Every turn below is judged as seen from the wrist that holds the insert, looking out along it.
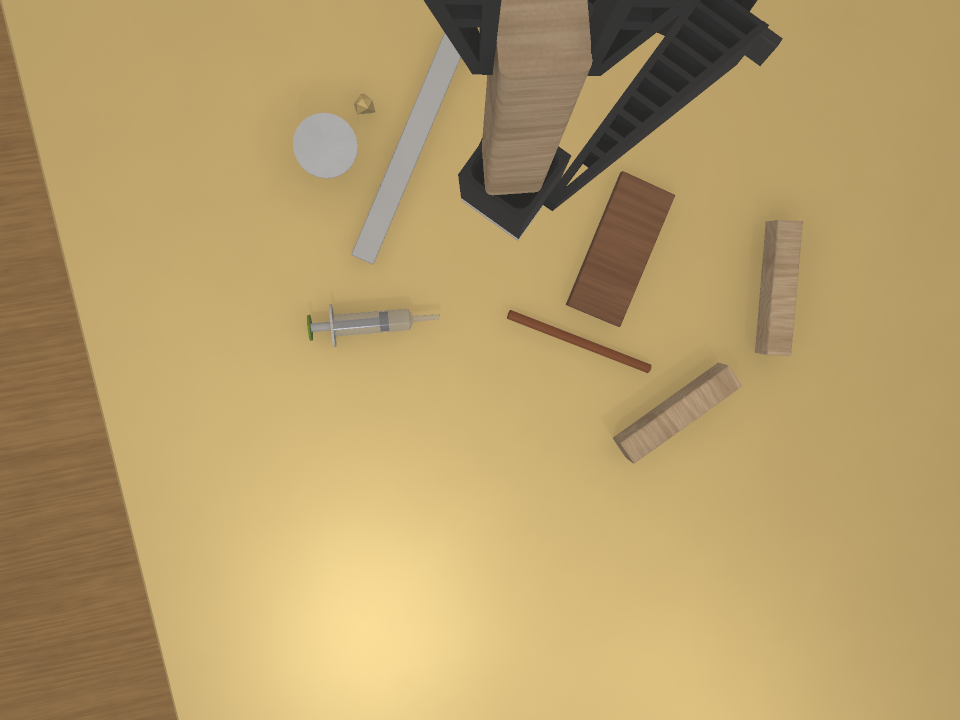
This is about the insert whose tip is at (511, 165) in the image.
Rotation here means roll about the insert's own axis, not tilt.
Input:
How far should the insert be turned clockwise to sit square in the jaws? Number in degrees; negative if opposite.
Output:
4.7
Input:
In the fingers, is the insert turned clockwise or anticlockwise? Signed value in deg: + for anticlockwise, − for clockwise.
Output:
4.7
